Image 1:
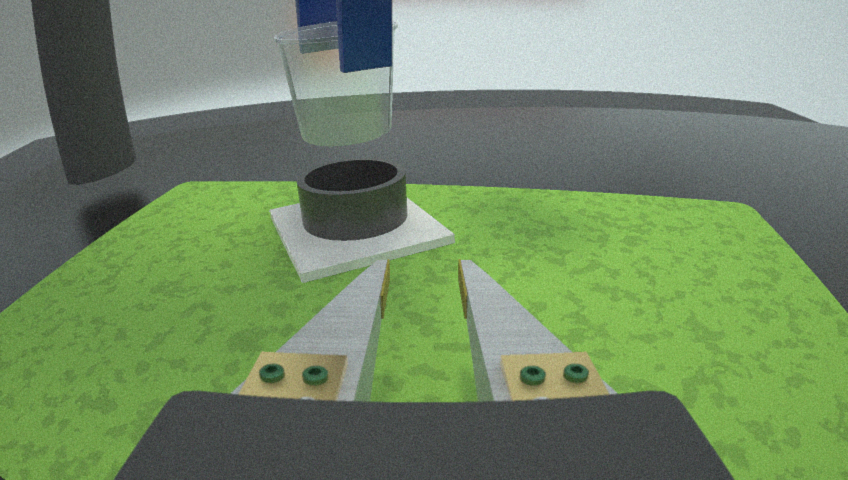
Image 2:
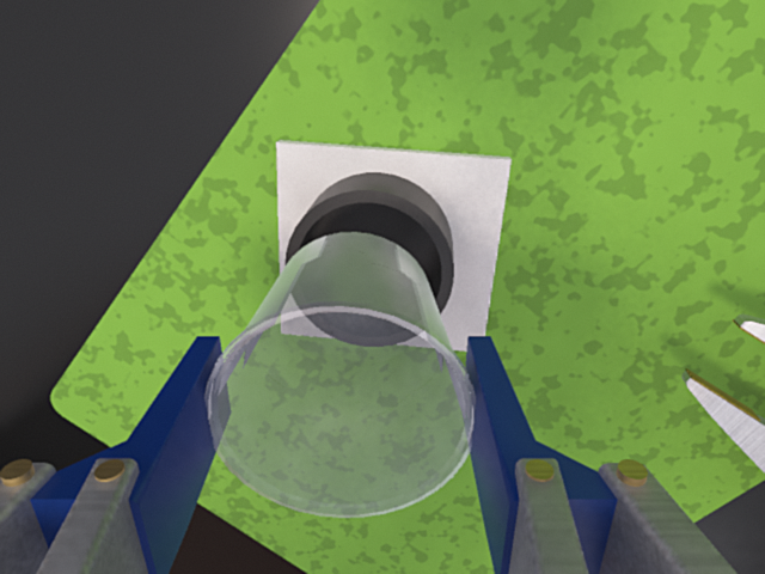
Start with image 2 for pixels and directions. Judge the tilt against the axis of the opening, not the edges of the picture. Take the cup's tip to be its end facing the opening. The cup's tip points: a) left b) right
a
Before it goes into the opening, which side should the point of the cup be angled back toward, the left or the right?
It should be angled back toward the right.
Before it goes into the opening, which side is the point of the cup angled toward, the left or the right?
It's angled toward the left.
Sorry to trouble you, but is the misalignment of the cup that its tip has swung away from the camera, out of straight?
No
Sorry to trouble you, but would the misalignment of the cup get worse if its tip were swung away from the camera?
No
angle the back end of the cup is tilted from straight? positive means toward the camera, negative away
-2.0°
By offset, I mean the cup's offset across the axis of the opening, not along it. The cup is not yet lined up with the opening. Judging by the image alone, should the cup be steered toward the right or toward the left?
Toward the right
